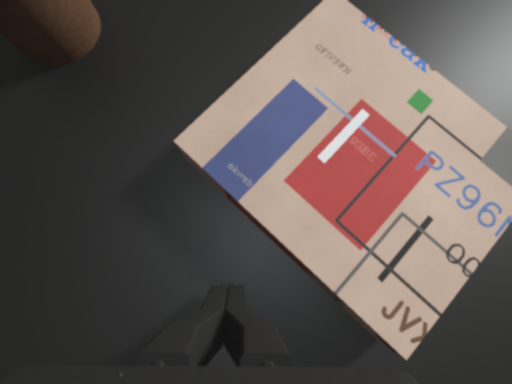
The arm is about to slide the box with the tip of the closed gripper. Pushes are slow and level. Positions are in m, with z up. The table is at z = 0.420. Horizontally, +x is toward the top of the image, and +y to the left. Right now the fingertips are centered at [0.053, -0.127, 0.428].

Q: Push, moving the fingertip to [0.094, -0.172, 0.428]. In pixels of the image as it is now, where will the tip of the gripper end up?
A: [307, 224]

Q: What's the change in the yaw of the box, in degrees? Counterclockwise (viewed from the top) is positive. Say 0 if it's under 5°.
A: 0

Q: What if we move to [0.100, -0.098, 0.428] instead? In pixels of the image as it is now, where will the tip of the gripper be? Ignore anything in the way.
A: [179, 213]
